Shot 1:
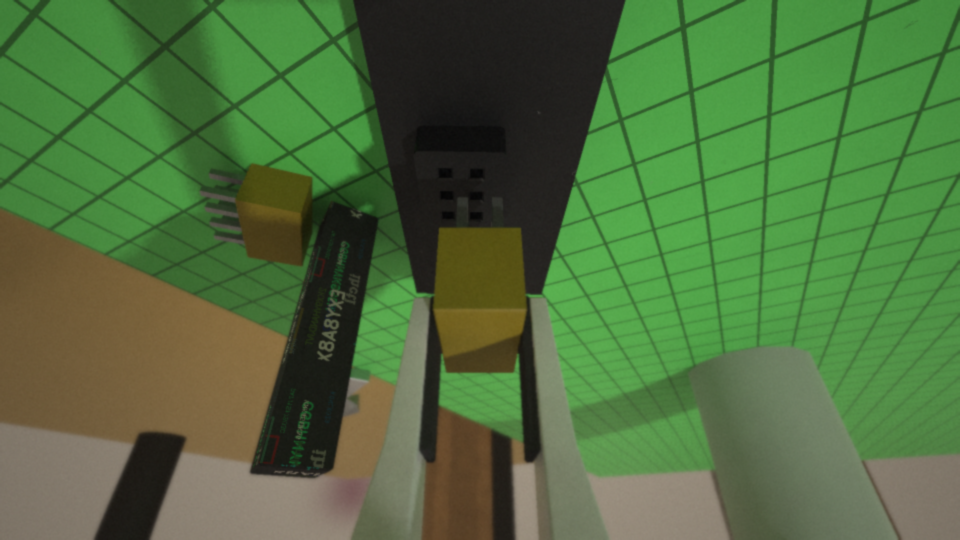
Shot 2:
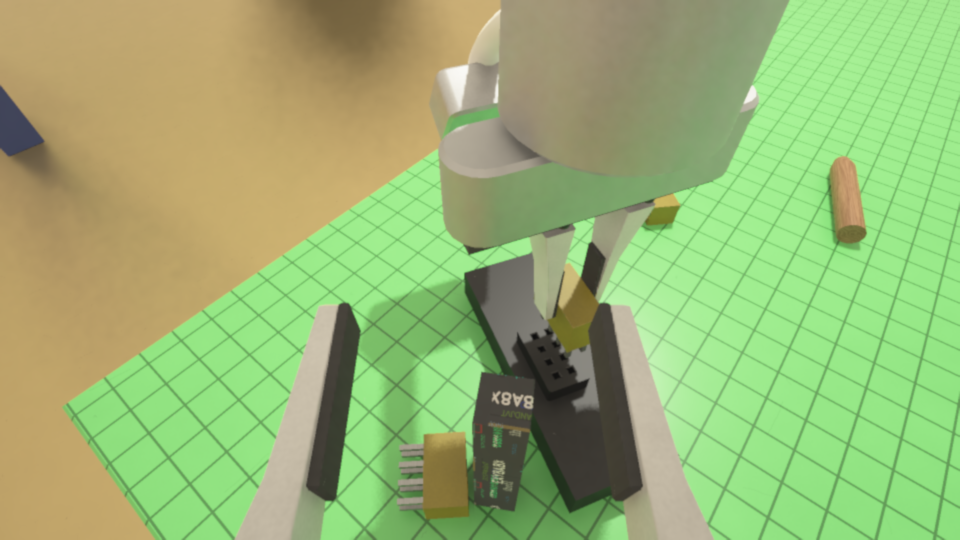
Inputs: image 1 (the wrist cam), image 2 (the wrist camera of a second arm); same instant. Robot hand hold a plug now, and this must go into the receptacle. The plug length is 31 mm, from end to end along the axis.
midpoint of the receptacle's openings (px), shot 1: (461, 207)
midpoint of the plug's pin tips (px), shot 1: (480, 233)
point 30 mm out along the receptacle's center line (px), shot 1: (458, 301)
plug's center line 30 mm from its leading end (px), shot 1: (479, 341)
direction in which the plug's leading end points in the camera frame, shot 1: [0.00, -0.83, 0.56]
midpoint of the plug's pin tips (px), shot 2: (562, 332)
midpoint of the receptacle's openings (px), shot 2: (552, 352)
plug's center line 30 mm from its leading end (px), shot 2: (571, 295)
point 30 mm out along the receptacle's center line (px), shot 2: (560, 317)
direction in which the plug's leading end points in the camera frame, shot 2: [0.01, 0.65, 0.76]
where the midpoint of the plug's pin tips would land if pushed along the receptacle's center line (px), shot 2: (559, 345)
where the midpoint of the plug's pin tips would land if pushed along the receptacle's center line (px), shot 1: (480, 201)
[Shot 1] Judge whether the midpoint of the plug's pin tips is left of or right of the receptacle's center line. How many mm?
right, 5.0 mm
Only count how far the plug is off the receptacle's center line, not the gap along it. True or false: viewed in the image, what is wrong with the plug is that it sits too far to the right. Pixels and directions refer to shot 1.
True
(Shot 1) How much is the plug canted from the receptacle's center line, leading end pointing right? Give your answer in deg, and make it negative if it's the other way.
0
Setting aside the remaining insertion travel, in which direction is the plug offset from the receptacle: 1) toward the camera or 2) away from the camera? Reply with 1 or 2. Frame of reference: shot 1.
1
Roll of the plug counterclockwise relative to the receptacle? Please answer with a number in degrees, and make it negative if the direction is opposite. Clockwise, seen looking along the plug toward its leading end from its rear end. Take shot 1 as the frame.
1
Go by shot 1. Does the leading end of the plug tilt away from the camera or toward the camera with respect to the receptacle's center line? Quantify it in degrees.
0 degrees
